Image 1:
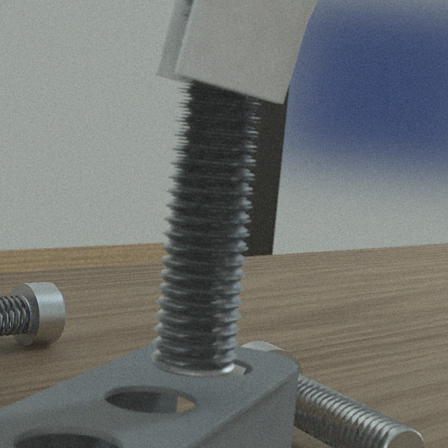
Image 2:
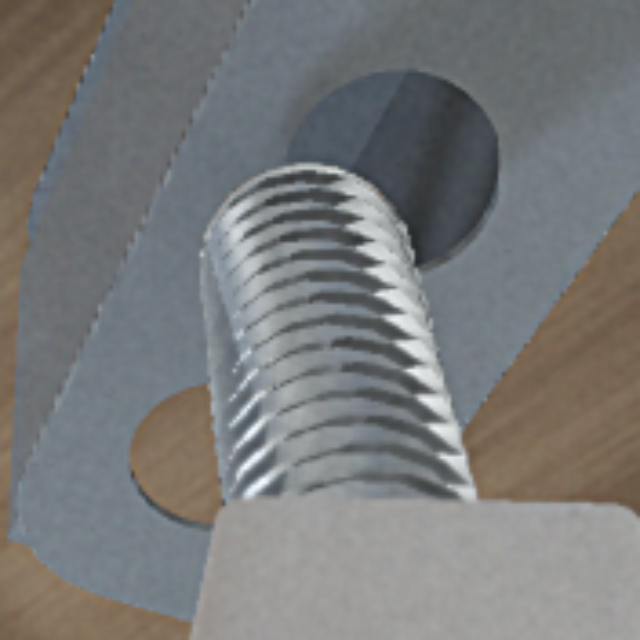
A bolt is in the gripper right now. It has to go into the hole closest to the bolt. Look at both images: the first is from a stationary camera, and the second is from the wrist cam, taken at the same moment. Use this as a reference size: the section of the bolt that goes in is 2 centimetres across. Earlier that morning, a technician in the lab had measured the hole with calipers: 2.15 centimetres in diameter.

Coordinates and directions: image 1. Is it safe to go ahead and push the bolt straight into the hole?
No. Move the bolt 9.0 mm left and 4.2 mm closer to the camera. Then push it straight in.
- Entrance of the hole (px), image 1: (150, 398)
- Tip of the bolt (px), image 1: (192, 366)
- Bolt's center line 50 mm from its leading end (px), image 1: (214, 150)
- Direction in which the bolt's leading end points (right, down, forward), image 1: [-0.10, 0.98, 0.16]
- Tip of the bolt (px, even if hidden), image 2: (304, 256)
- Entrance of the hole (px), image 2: (393, 181)
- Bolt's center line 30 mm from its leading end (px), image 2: (340, 457)
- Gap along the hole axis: 7.3 mm
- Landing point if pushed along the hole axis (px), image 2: (297, 216)
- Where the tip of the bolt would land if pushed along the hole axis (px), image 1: (190, 396)
